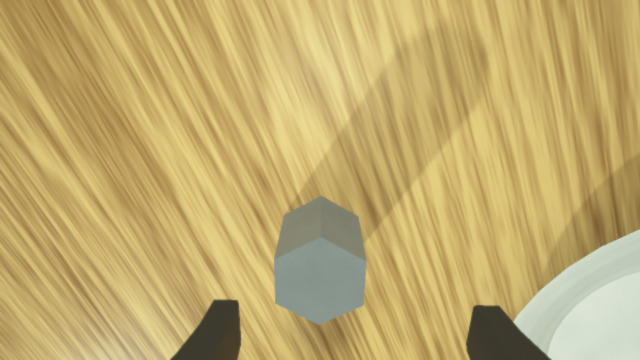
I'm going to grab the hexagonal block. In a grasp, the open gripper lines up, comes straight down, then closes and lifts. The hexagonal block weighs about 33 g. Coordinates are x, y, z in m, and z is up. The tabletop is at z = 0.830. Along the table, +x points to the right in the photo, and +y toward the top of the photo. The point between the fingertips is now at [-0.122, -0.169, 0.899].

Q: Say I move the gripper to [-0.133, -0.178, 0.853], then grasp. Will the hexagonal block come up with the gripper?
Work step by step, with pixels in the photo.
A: Open fingertips: [240, 259] and [400, 262]
Their height above the table: 0.023 m
Way in: clear.
The fingers overlap it by 0.014 m from their tips.
Width at the pads: 0.033 m
Once gripped, the pads press on it head-on.
Weight: about 33 g
Center of mass: [320, 256], 0.001 m horizontally from the middle of where it's gripped
The pads can hold that.
Answer: Yes.

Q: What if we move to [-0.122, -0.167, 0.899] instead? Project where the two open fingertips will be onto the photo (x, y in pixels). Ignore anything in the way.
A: [239, 315] and [470, 321]

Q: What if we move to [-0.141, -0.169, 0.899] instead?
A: [175, 320] and [404, 325]
